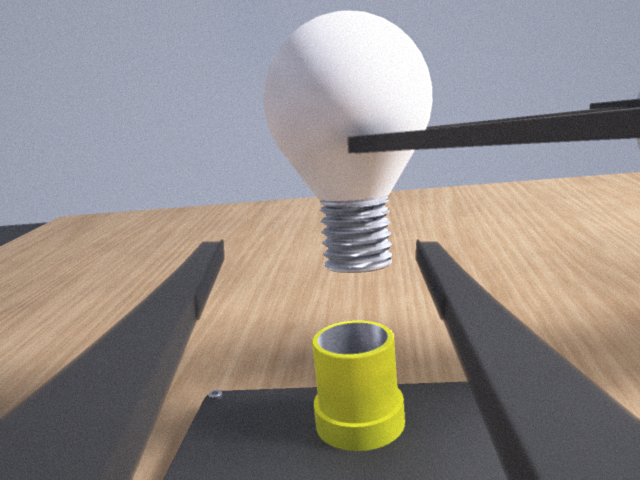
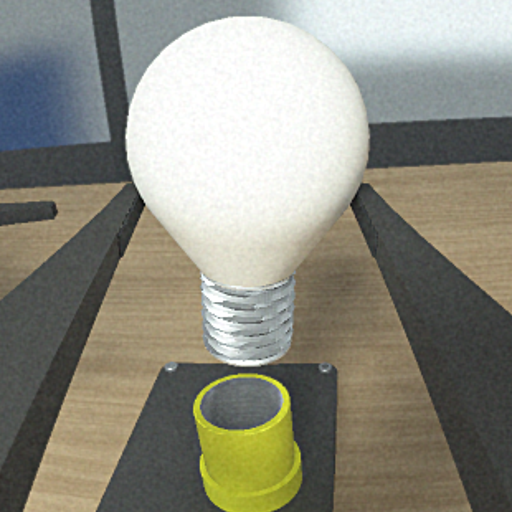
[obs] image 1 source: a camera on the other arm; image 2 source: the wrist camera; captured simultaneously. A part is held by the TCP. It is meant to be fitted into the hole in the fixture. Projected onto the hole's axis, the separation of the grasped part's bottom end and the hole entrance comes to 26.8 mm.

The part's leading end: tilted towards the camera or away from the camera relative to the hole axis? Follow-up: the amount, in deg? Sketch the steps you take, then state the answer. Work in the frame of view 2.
If it were straight, the part would be seen about 56° from end-on
It's seen about 54° from end-on
Its tail end leans 56 - 54 = 2° towards the camera, so its leading end points away from the camera
So: 2° away

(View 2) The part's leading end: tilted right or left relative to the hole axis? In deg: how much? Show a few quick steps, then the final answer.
Leading end at [247, 341]
50 mm back along its center line: [247, 177]
If it were straight, that would be at [227, 176]
The difference has a component of 20.2 px right
At about 3.99 px/mm, that's 20.2 / 3.99 = 5.1 mm
Its tail end leans asin(5.1 / 50) = 6° that way, so its leading end points left
So: 6° left

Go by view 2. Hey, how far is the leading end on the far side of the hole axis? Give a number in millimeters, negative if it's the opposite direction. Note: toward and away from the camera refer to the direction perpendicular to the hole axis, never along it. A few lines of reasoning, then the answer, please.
View 2: leading end at [247, 341], hole at [241, 402]
View 1: leading end at [358, 265], hole at [352, 337]
Let g be the gap along the axis, d the offset away from view 2's camera, and s the offset to the right in view 2
s ≈ 4.4 mm
In view 2 it looks 17.1 mm out along the axis: 0.76 g + 0.65 d - 0.01 s = 17.1
In view 1 it looks 4.5 mm across the axis (right is positive): -0.99 d - 0.16 s = 4.5
Solving: g = 27.1 mm, d = -5.3 mm
So: -5.3
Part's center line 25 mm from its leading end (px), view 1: [353, 198]
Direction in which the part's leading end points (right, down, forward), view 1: [0.08, 0.98, 0.18]
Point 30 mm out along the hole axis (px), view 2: [230, 325]
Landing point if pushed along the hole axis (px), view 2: [256, 410]
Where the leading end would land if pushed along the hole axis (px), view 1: [363, 330]

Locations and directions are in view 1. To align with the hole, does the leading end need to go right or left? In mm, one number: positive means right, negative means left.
-4.4

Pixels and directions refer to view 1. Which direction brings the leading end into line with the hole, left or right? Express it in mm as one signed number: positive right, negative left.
-4.4

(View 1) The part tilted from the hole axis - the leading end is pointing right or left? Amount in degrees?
1° left

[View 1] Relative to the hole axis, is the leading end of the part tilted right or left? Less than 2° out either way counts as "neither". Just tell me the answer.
neither
